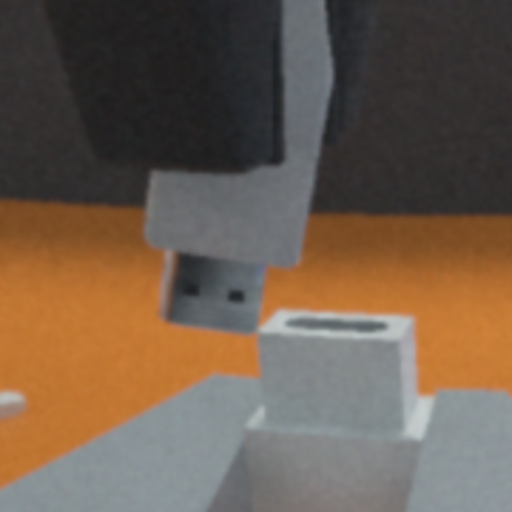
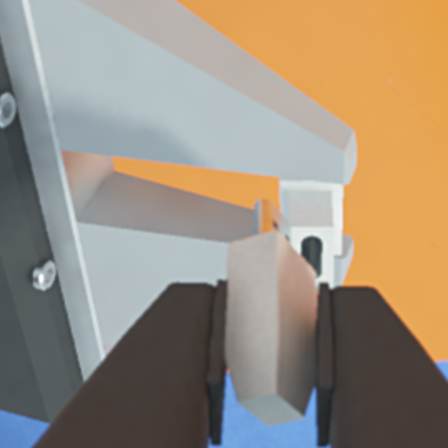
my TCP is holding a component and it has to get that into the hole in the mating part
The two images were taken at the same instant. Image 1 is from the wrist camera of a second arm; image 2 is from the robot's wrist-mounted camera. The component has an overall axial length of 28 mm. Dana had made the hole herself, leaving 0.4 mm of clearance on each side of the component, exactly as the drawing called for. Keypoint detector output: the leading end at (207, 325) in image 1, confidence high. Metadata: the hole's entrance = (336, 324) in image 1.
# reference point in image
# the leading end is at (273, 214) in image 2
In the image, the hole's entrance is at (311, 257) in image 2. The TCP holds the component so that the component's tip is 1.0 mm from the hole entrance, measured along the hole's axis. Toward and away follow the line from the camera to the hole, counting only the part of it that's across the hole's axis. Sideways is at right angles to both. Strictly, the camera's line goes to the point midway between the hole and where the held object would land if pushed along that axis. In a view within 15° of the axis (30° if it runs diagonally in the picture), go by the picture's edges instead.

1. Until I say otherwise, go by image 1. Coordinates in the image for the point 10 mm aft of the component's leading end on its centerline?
(224, 208)
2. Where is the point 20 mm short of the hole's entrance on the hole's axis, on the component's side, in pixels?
(326, 86)
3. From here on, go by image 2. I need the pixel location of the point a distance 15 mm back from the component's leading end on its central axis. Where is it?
(272, 311)
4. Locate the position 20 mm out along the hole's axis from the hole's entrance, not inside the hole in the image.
(314, 369)
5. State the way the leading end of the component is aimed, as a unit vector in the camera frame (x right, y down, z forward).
[-0.01, -0.78, 0.63]
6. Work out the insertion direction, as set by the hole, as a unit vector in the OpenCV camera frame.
[0.00, -0.62, 0.79]
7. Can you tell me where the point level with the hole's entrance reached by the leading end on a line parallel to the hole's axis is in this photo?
(273, 209)
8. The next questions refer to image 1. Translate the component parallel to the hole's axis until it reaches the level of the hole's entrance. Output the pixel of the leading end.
(208, 336)
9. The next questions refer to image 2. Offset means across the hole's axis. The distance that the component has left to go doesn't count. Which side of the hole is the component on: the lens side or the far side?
the lens side
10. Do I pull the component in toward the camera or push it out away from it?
Push it out away from the camera, 9.3 mm.
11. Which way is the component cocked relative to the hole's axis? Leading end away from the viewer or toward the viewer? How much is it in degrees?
13° toward
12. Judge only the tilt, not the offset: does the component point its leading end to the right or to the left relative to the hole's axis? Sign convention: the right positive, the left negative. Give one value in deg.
0
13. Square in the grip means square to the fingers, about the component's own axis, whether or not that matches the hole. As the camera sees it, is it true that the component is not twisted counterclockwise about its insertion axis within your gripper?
No
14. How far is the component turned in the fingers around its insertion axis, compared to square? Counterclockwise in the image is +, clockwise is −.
27°
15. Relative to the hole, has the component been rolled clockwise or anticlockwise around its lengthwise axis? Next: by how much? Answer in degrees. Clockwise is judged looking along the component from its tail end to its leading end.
25° anticlockwise
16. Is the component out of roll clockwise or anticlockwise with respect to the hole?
Anticlockwise
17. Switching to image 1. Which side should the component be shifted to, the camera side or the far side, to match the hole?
The far side, 1.8 mm.
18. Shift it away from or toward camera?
Away
